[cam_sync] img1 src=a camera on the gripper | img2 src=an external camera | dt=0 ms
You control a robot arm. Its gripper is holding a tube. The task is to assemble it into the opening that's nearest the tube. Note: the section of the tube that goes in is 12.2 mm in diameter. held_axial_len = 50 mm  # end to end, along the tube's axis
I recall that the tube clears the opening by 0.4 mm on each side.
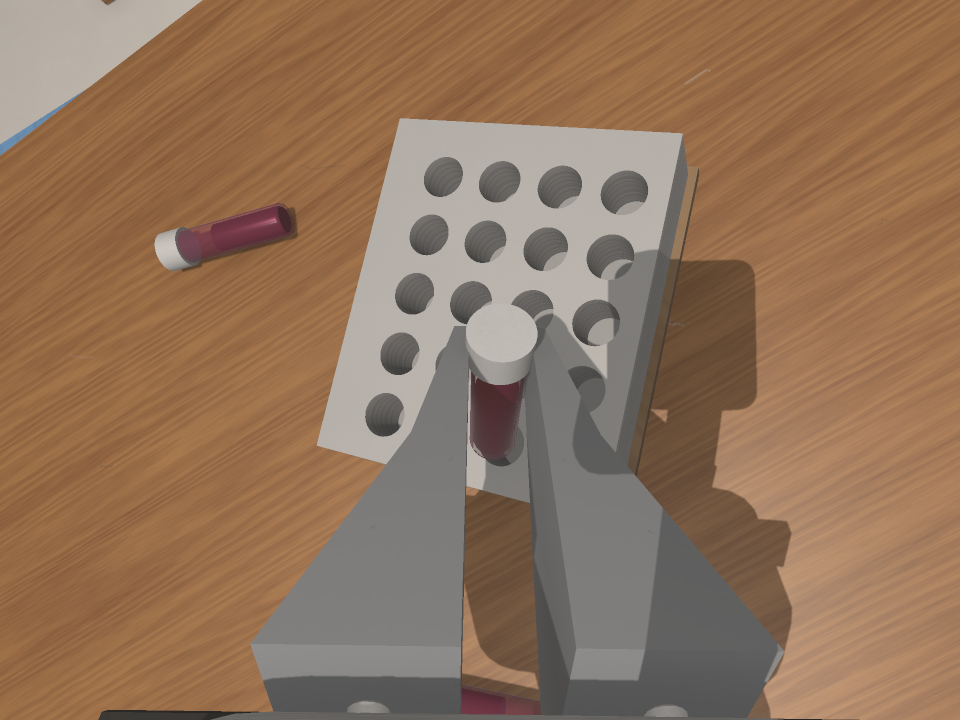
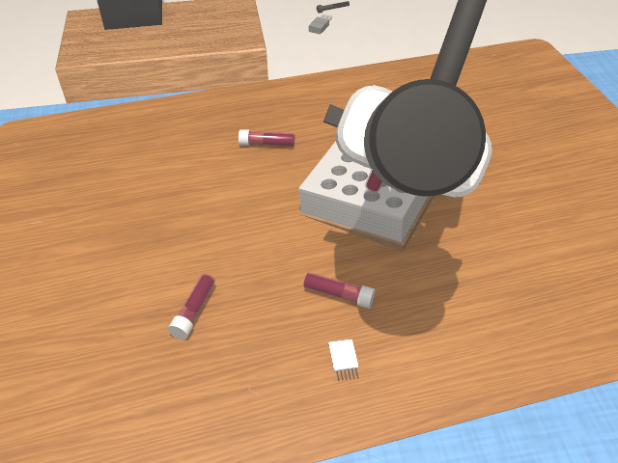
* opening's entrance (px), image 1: [501, 442]
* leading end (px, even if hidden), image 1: [492, 440]
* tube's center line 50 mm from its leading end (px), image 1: [501, 333]
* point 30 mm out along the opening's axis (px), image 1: [462, 434]
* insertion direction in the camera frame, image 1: [0.34, 0.17, 0.93]
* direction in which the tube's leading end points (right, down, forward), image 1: [-0.02, 0.54, 0.84]
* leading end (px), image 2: [371, 188]
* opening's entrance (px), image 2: [371, 196]
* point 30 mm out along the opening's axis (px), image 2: [371, 165]
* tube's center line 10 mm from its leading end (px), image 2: [376, 177]
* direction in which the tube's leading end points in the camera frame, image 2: [-0.35, 0.84, 0.42]
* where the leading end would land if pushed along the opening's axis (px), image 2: [371, 195]
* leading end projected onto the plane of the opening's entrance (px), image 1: [500, 441]

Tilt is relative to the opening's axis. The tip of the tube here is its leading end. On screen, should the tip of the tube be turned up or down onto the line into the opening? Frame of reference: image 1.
up

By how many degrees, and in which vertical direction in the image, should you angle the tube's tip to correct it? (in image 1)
26° up

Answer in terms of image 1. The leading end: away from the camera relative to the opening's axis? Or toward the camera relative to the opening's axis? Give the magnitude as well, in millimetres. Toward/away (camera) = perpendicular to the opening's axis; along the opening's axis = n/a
away, 0.2 mm

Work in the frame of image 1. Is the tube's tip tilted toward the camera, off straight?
No.

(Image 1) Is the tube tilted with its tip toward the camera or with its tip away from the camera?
It's tilted 16° with its tip away from the camera.

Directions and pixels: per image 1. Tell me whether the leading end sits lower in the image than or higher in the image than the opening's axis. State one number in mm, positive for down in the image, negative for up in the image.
-0.2

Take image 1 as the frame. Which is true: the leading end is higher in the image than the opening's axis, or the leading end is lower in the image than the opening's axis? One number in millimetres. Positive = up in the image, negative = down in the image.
0.2

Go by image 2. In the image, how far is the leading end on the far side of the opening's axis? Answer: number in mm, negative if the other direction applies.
0.2
